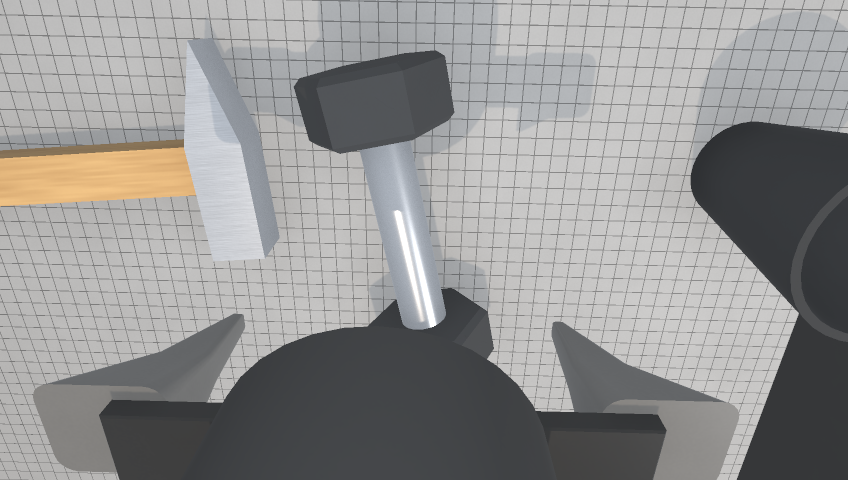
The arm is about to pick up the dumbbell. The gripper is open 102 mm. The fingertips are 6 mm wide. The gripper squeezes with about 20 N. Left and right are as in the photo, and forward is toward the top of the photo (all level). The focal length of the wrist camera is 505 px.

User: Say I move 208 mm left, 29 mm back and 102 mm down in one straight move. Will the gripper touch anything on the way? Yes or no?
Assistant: No
